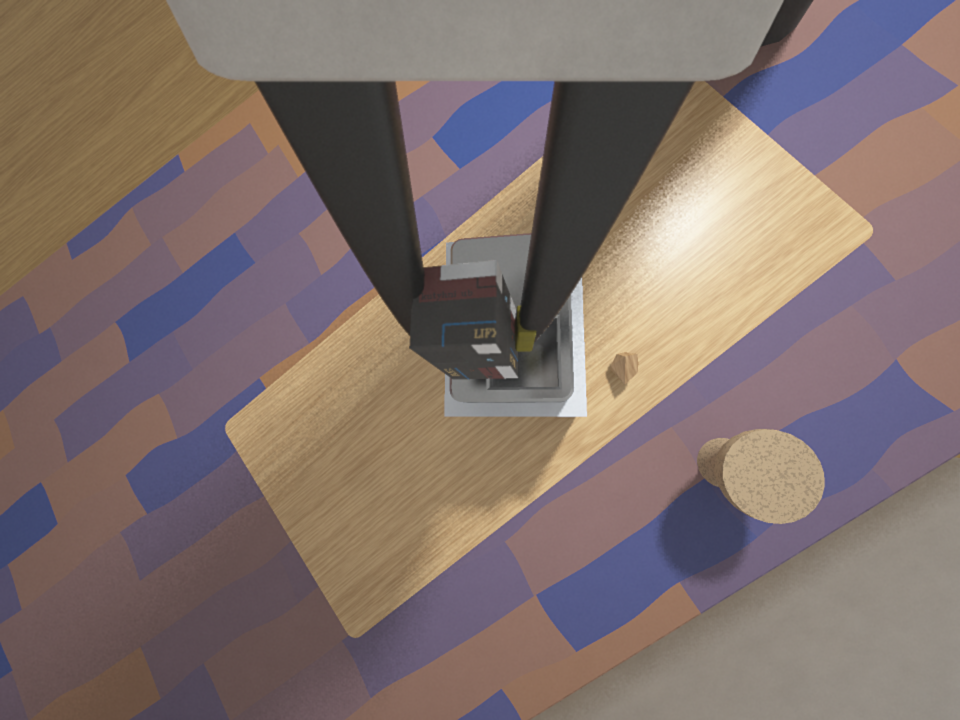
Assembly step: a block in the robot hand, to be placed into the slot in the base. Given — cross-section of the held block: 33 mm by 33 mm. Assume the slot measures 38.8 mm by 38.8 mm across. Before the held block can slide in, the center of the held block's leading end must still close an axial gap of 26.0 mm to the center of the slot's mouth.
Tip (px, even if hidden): [485, 347]
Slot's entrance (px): [522, 352]
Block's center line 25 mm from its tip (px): [473, 331]
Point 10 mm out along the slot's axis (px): [521, 349]
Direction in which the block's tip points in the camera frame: [0.24, 0.25, 0.94]
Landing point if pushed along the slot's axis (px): [492, 354]
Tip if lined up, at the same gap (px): [520, 344]
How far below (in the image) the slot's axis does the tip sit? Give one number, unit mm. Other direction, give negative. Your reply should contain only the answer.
0.8
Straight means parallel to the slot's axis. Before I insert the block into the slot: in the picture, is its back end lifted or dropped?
Lifted
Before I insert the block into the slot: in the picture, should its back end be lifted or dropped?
Dropped
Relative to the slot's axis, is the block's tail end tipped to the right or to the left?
Left
